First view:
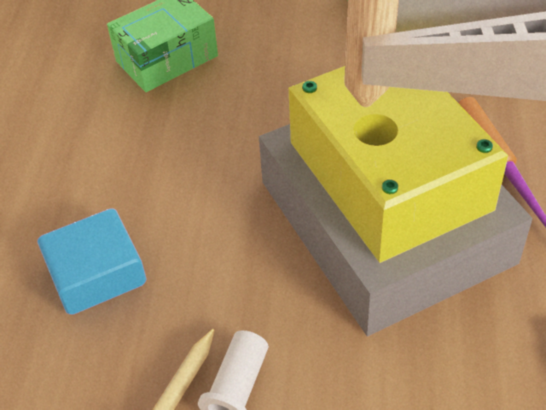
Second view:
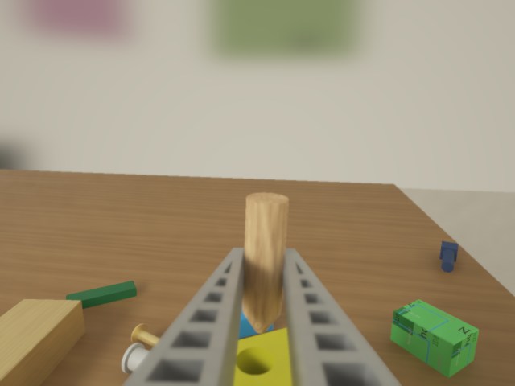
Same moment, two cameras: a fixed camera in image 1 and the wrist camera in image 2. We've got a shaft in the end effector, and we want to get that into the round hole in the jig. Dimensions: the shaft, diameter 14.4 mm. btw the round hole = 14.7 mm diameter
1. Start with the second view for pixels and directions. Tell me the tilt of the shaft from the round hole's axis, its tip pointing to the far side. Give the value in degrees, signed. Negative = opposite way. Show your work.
Tip at (260, 329)
50 mm back along its center line: (267, 204)
If it were straight, that would be at (261, 202)
The difference has a component of 1.0 px to the near side
At about 0.76 px/mm, that's 1.0 / 0.76 = 1.3 mm
Its top leans asin(1.3 / 50) = 1° that way, so its tip points to the far side
Answer: 1
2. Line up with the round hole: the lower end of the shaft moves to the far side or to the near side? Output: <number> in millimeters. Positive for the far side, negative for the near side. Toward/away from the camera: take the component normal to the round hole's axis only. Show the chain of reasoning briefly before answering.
The second view: tip at (260, 329), round hole at (255, 360)
The first view: tip at (365, 102), round hole at (375, 129)
Let g be the gap along the axis, d the offset away from the second view's camera, and s the offset to the right in the second view
s ≈ 2.0 mm
In the second view it looks 10.4 mm out along the axis: 0.77 g + 0.64 d - 0.01 s = 10.4
In the first view it looks -3.8 mm across the axis (right is positive): -0.98 d - 0.2 s = -3.8
Solving: g = 10.6 mm, d = 3.5 mm
Answer: -3.5
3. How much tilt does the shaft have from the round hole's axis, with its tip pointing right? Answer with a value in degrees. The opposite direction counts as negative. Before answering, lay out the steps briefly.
Tip at (260, 329)
50 mm back along its center line: (267, 204)
If it were straight, that would be at (261, 202)
The difference has a component of 5.7 px right
At about 2.91 px/mm, that's 5.7 / 2.91 = 2.0 mm
Its top leans asin(2.0 / 50) = 2° that way, so its tip points left
Answer: -2
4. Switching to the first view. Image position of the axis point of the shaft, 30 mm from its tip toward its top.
(371, 26)
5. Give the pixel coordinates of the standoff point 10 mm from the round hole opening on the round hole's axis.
(377, 107)
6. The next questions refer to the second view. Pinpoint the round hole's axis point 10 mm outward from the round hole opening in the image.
(255, 337)
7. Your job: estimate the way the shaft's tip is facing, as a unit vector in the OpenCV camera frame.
[-0.04, 0.97, 0.26]
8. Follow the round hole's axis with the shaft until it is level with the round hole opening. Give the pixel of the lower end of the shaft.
(260, 353)
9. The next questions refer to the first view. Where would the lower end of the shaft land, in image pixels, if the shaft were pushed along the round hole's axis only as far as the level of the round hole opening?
(364, 126)
